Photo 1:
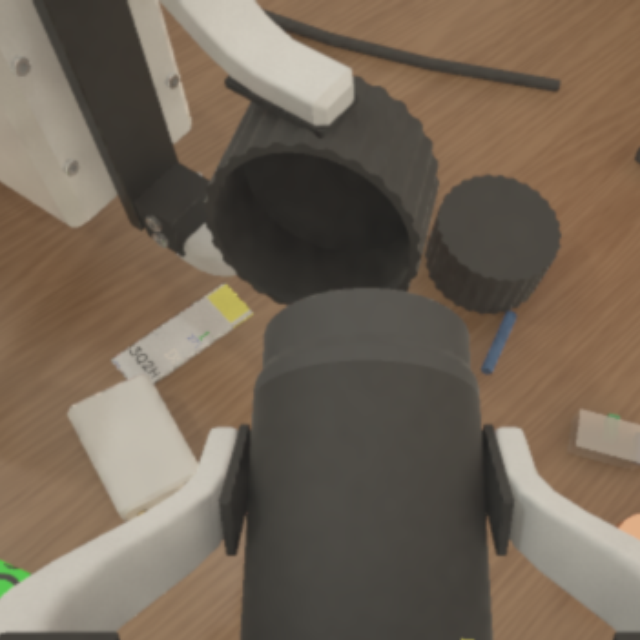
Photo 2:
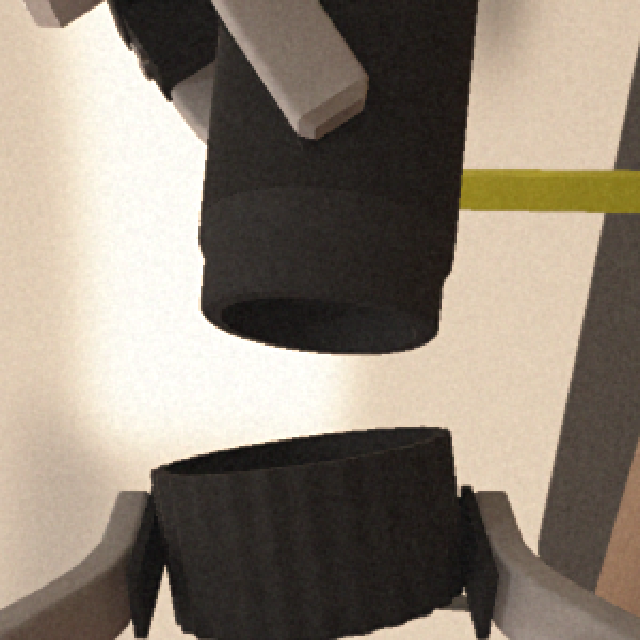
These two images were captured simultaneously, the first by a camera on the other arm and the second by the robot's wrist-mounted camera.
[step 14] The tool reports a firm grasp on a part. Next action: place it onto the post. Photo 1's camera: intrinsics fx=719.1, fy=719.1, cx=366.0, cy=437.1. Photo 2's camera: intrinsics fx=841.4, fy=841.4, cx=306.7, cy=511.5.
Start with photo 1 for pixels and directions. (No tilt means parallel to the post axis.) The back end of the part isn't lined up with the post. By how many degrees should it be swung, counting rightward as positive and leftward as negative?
-13°
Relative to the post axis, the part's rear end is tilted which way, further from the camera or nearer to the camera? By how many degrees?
13 degrees further
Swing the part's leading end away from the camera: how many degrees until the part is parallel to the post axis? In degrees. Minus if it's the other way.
13
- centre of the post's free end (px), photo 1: [366, 338]
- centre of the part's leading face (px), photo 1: [311, 241]
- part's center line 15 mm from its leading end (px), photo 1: [326, 201]
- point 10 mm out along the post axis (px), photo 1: [366, 301]
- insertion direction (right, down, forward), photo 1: [0.00, 0.95, -0.32]
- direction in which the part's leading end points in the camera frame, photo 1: [-0.21, 0.83, -0.52]
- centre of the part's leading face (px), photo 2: [300, 449]
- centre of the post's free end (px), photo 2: [318, 327]
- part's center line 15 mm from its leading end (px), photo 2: [311, 528]
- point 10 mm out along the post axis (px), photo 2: [313, 376]
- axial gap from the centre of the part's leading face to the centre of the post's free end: 26 mm
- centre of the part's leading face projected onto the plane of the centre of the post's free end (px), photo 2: [314, 308]
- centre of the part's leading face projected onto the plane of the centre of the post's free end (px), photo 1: [308, 336]
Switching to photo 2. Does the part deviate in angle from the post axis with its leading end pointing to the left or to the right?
left
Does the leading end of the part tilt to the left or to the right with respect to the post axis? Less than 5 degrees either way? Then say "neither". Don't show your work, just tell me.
left
